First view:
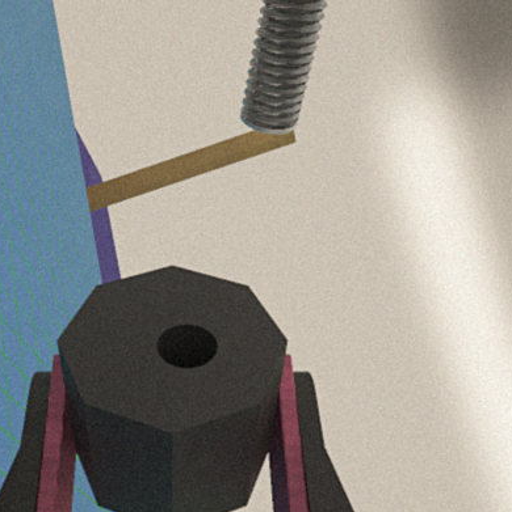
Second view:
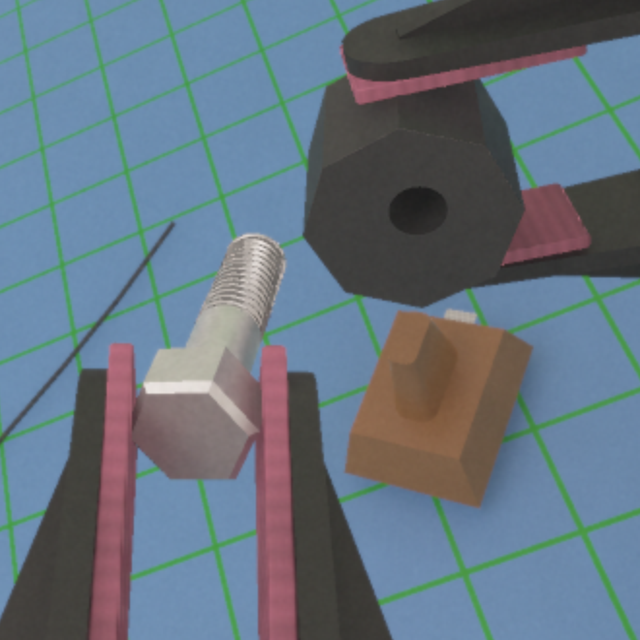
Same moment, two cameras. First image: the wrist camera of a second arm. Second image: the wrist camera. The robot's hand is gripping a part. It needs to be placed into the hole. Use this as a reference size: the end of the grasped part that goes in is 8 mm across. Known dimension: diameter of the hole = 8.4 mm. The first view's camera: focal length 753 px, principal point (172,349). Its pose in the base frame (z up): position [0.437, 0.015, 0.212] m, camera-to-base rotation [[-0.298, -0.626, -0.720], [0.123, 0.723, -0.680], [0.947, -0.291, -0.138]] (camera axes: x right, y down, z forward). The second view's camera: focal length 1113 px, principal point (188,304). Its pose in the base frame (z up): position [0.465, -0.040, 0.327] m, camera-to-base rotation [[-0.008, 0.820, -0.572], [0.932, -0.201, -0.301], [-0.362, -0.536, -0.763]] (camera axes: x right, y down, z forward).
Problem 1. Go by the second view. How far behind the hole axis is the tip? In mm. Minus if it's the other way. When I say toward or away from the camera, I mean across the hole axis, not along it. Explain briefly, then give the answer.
The second view: tip at (256,259), hole at (418,211)
The first view: tip at (267,121), hole at (187,345)
Let g be the gap along the axis, d the offset away from the second view's camera, and s the offset to the right in the second view
s ≈ -21.5 mm
In the second view it looks 4.2 mm out along the axis: 0.56 g + 0.82 d + 0.1 s = 4.2
In the first view it looks 10.1 mm across the axis (right is positive): -0.99 d - 0.13 s = 10.1
Solving: g = 22.1 mm, d = -7.4 mm
Answer: -7.4
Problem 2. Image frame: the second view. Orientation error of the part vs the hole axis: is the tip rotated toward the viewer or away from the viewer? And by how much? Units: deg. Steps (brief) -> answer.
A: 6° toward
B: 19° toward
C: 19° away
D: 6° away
Tip at (256,259)
30 mm back along its center line: (202,400)
If it were straight, that would be at (237,426)
The difference has a component of 22.4 px toward the viewer
At about 6.88 px/mm, that's 22.4 / 6.88 = 3.3 mm
Its back end leans asin(3.3 / 30) = 6° that way, so its tip points away from the viewer
Answer: D
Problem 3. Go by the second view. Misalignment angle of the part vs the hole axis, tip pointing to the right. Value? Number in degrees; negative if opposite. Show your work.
Tip at (256,259)
30 mm back along its center line: (202,400)
If it were straight, that would be at (237,426)
The difference has a component of 33.3 px to the left
At about 9.43 px/mm, that's 33.3 / 9.43 = 3.5 mm
Its back end leans asin(3.5 / 30) = 7° that way, so its tip points to the right
Answer: 7
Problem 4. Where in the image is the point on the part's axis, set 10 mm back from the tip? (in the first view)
(284,46)
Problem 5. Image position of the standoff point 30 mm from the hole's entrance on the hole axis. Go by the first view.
(191,154)
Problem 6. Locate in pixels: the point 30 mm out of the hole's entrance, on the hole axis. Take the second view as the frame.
(428,346)
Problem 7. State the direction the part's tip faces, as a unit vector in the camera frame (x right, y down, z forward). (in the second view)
[0.24, -0.53, 0.82]
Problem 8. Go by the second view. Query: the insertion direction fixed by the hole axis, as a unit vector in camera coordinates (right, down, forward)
[0.12, -0.62, 0.78]
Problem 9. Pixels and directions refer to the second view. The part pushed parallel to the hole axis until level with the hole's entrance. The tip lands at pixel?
(267,166)
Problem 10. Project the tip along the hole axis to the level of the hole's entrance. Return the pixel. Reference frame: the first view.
(254,252)
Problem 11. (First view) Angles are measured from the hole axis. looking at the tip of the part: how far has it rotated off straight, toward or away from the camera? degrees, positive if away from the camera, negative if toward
-6°
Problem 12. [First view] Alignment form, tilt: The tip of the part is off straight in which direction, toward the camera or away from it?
The tip is off straight by 6° toward the camera.
